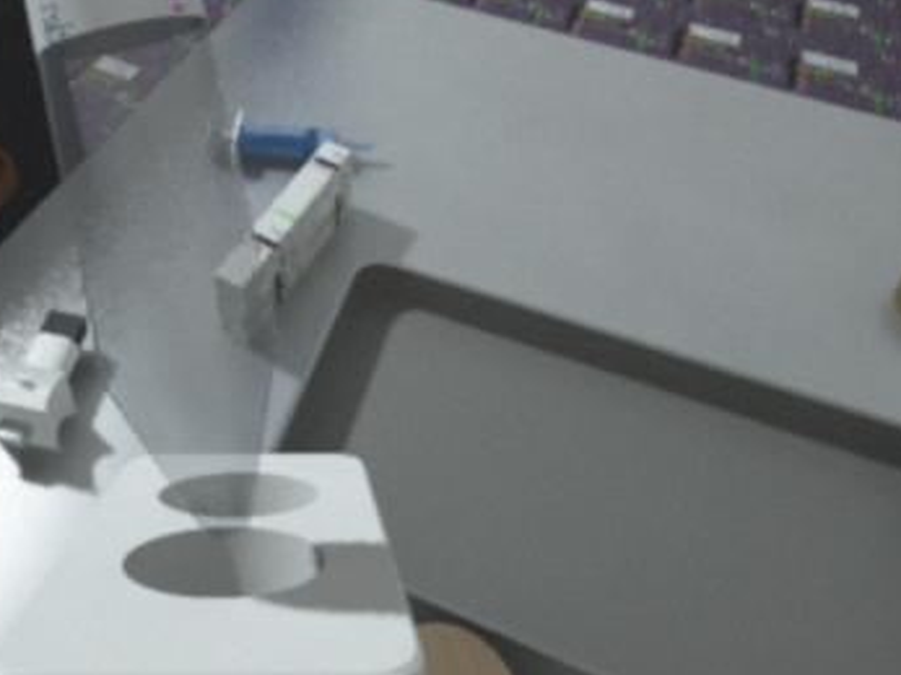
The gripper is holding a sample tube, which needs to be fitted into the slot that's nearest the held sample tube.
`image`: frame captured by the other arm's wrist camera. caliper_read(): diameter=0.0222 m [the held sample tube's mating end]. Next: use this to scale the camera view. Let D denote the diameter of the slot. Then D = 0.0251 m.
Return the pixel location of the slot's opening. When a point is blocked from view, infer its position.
(224, 558)
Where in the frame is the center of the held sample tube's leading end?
(227, 527)
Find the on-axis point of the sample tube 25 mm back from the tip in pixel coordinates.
(182, 316)
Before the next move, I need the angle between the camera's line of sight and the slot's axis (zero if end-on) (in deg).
73
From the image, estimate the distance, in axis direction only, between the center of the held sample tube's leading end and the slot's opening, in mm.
4.8
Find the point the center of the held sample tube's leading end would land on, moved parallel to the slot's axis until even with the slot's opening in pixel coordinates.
(227, 571)
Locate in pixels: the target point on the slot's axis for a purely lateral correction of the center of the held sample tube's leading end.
(225, 515)
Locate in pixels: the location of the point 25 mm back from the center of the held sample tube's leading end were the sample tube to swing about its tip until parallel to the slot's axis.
(231, 308)
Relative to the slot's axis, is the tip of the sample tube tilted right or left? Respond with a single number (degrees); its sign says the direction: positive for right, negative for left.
14
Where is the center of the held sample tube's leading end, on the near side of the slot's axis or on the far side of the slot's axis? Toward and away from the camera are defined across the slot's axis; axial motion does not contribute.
near side
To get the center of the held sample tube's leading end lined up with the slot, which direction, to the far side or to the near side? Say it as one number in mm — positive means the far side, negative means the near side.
4.5
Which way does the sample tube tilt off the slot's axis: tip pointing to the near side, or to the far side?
far side
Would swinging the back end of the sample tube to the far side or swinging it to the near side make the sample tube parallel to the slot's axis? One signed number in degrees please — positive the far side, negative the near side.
5
